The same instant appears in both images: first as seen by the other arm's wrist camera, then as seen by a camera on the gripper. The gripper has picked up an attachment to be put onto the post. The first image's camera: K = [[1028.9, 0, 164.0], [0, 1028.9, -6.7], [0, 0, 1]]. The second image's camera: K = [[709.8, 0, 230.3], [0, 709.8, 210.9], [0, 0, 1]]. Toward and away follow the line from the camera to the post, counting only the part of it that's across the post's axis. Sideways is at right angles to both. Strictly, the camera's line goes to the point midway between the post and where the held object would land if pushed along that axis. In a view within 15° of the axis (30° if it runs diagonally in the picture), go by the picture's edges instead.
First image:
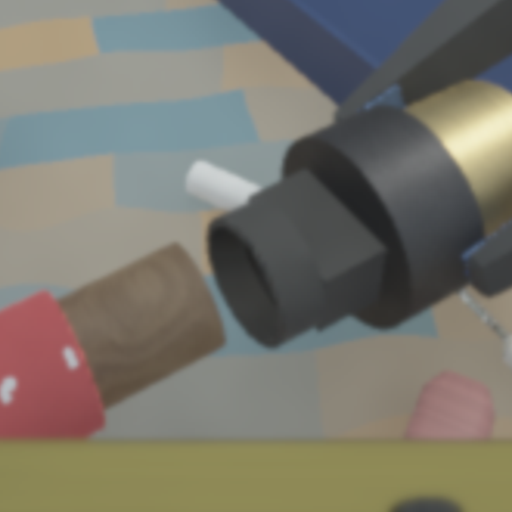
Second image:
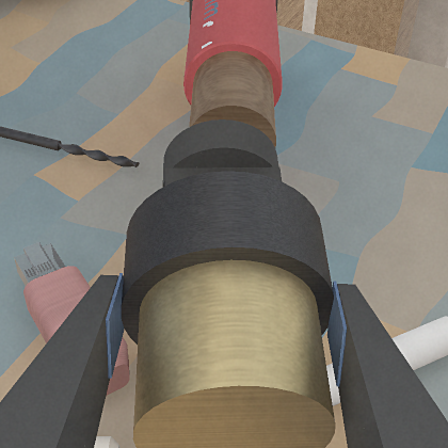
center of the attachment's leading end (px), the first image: [242, 283]
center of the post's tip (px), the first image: [197, 294]
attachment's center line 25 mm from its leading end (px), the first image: [332, 237]
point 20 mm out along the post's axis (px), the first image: [275, 254]
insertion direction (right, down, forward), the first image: [-0.88, 0.35, -0.31]
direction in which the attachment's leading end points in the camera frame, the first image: [-0.86, 0.30, -0.41]
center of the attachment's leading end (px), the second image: [220, 163]
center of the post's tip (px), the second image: [232, 143]
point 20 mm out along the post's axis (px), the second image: [231, 189]
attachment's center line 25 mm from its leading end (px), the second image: [224, 233]
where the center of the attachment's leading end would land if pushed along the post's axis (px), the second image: [221, 141]
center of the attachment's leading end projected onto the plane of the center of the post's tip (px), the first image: [203, 303]

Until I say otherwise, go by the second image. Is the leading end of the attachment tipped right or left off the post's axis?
left

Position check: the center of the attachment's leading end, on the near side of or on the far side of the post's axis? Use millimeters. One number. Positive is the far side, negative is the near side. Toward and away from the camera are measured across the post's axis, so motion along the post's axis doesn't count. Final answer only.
-0.4

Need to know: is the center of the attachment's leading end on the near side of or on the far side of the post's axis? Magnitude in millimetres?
0.4 mm to the near side

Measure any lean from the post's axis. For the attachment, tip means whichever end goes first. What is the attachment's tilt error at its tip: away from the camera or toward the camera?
The tip is off by 6° toward the camera.

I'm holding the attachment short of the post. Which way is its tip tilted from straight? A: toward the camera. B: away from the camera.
A
